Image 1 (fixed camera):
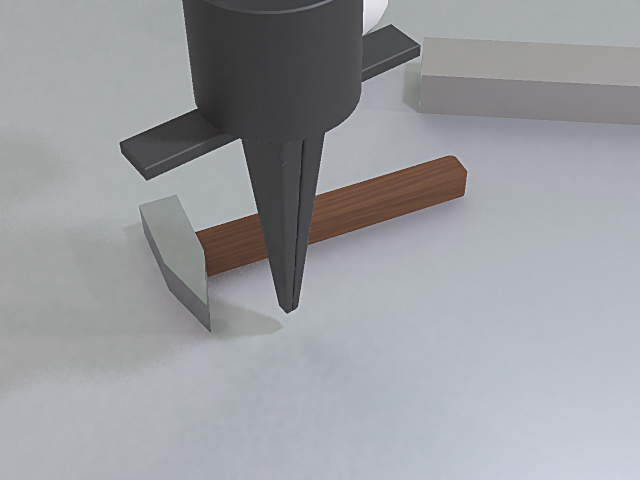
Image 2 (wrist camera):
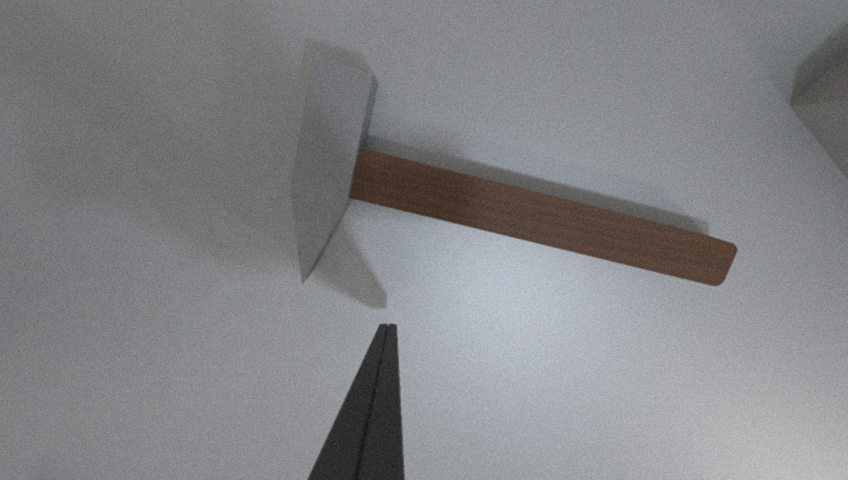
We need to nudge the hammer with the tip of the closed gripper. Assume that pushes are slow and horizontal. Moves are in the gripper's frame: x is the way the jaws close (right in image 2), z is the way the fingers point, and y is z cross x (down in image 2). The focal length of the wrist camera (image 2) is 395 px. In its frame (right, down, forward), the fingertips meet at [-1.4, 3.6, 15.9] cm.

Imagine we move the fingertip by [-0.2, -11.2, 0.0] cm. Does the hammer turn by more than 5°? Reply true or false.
false
